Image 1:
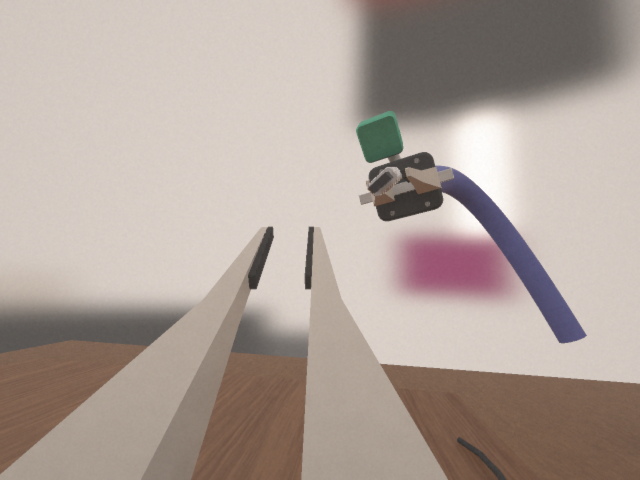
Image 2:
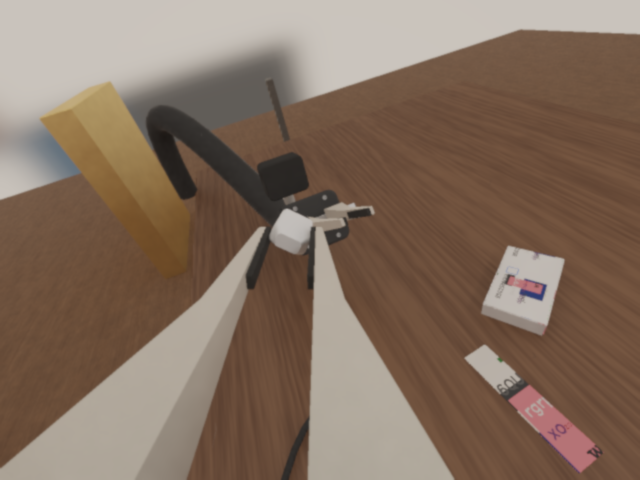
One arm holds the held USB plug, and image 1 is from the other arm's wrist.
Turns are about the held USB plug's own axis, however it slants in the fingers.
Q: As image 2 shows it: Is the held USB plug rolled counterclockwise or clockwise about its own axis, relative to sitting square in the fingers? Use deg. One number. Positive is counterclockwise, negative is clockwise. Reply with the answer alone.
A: -26
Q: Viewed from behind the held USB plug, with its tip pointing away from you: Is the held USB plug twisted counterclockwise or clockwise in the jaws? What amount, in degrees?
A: clockwise, 26°
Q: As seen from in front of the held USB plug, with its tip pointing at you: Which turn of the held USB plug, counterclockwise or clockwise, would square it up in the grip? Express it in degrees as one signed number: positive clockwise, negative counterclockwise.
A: +26
